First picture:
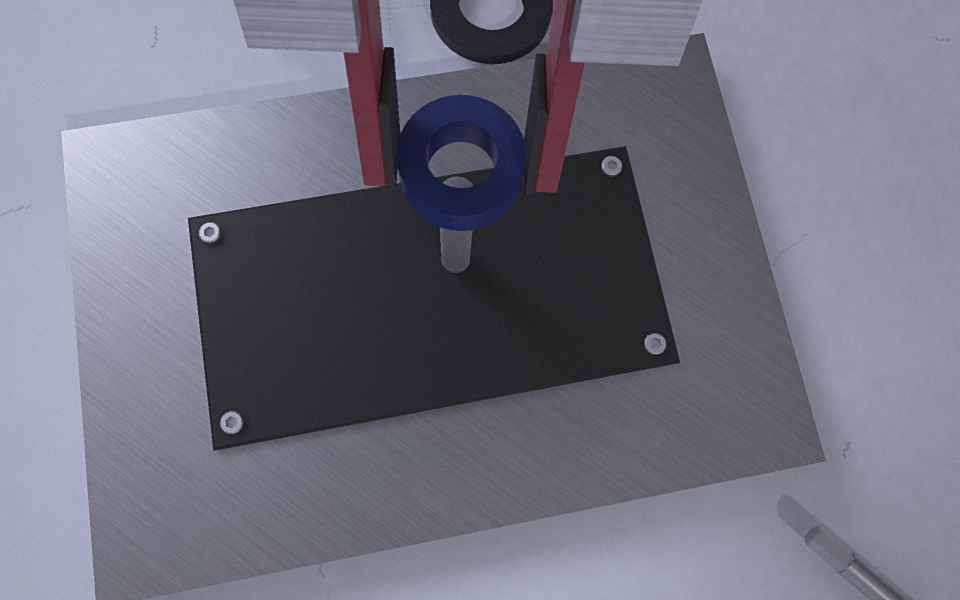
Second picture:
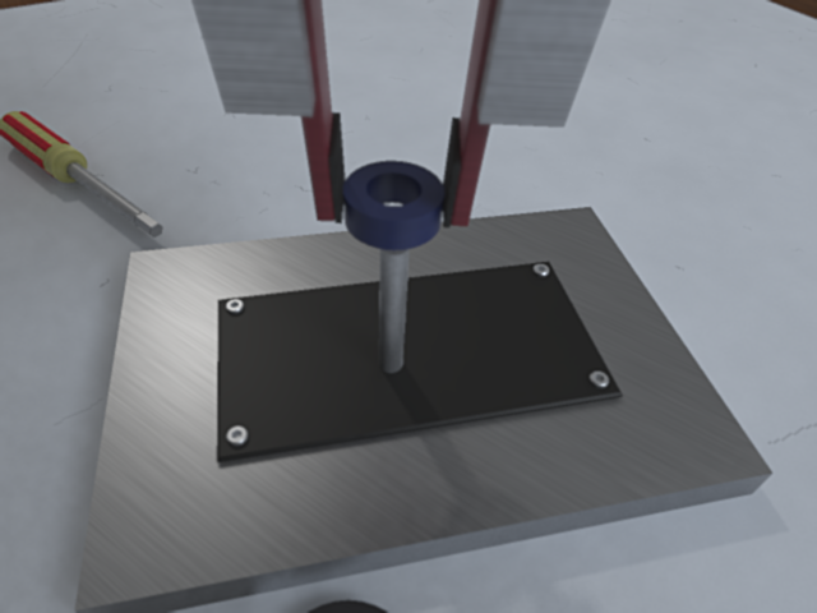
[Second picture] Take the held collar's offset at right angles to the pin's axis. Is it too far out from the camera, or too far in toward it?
Too far in toward the camera, 0.8 mm.

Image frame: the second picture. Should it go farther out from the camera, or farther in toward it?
Farther out from the camera, 0.8 mm.

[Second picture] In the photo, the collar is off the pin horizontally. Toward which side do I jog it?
The right side

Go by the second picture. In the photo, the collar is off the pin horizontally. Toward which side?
The left side
